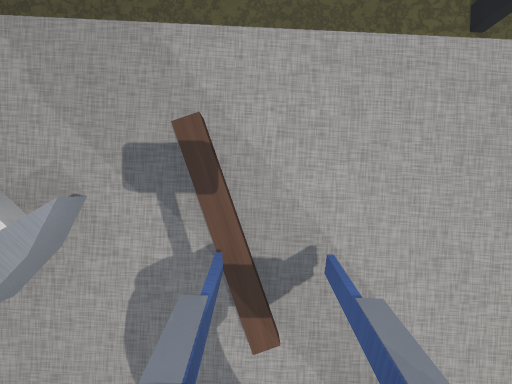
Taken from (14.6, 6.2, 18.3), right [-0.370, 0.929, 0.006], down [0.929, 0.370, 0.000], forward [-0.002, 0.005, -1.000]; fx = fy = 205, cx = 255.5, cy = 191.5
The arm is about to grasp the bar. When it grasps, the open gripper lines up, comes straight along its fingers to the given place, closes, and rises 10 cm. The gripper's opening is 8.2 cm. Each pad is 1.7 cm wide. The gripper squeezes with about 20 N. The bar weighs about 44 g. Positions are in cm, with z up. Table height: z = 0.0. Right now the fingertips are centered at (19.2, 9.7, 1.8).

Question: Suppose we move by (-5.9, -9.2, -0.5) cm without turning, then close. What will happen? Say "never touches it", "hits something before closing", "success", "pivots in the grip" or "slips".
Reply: slips

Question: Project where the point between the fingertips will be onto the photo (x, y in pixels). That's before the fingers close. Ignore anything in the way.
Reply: (197, 153)

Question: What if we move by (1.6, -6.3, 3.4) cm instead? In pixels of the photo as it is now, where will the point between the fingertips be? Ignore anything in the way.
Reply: (177, 267)

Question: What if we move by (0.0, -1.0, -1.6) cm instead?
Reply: (261, 251)

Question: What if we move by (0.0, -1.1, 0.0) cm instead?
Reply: (260, 257)

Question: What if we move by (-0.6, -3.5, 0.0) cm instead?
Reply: (236, 238)

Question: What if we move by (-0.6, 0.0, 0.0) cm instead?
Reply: (276, 255)
